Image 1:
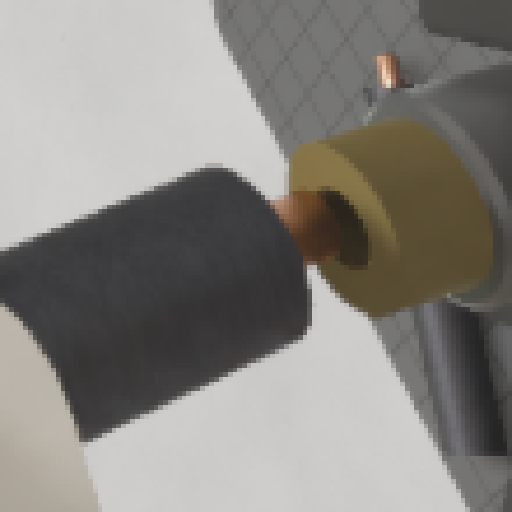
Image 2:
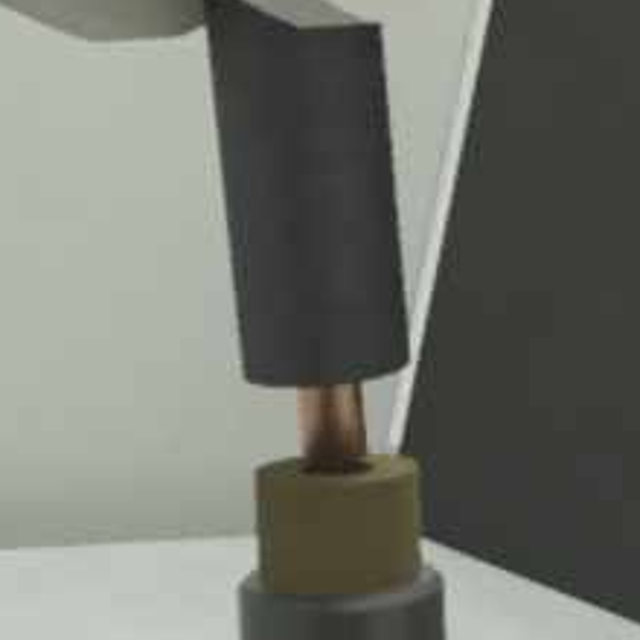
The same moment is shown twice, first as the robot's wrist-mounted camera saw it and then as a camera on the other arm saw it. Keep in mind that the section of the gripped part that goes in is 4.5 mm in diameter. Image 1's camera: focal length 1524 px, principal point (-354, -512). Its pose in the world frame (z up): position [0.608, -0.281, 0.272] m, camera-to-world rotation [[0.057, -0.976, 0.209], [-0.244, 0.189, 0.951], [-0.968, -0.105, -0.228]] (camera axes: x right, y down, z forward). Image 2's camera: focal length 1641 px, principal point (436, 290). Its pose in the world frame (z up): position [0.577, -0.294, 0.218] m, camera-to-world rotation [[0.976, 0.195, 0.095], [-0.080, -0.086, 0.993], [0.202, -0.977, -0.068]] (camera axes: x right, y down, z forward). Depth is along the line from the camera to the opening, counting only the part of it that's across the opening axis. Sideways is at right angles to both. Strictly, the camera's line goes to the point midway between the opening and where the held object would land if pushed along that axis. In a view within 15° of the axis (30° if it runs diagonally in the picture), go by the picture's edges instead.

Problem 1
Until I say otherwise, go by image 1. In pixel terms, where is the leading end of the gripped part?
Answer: (317, 221)
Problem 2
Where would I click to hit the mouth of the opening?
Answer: (341, 228)
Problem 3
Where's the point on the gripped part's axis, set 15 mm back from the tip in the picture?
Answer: (143, 298)
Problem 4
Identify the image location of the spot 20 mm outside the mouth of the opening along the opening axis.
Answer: (83, 308)
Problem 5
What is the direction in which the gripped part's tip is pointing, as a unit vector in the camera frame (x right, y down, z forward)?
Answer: [0.92, -0.16, 0.36]
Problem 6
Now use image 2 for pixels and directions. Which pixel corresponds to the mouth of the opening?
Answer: (336, 468)
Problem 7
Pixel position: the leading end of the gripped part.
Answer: (335, 457)
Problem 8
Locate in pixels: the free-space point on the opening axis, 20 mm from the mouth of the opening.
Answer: (325, 169)
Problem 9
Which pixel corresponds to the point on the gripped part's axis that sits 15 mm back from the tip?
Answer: (314, 240)
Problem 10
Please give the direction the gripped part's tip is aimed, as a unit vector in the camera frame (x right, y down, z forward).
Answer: [0.08, 0.98, 0.18]
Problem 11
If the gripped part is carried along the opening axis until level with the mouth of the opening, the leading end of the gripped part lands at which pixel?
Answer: (336, 462)
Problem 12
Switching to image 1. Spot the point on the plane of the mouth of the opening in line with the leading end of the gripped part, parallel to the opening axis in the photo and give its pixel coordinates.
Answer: (322, 220)
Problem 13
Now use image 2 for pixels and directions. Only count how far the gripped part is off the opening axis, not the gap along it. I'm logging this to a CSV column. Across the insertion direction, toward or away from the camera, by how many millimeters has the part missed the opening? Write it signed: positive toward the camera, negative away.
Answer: -2
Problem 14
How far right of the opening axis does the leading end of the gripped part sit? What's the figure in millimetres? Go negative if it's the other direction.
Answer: 0
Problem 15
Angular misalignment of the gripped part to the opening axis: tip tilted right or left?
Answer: right
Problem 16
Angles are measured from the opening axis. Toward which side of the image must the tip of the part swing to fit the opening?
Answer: Left
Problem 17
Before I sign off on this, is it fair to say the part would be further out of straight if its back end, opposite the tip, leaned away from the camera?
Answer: No
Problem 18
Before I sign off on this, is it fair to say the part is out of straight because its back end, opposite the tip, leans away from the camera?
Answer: No
